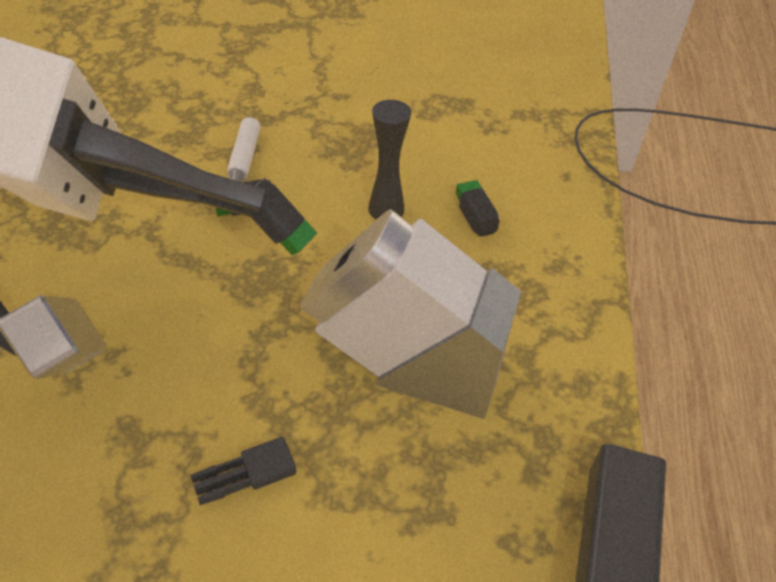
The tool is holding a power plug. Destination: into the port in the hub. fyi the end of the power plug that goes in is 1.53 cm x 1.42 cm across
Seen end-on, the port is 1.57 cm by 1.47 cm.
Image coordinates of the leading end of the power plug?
(303, 245)
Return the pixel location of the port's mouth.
(344, 258)
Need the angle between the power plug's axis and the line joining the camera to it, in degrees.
82°
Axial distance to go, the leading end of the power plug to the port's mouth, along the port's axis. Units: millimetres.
19.6 mm
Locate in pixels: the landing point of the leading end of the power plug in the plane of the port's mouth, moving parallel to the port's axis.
(332, 267)
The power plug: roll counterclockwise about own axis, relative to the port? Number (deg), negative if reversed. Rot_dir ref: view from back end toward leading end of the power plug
-13
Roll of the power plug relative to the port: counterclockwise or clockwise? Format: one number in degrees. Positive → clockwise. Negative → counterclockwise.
13
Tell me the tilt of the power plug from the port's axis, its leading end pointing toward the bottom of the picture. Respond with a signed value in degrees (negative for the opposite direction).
11
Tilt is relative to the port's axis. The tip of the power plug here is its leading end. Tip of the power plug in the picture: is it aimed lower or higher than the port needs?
lower
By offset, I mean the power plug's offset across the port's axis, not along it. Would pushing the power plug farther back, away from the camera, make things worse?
Yes
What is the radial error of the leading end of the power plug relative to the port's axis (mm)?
11.6 mm
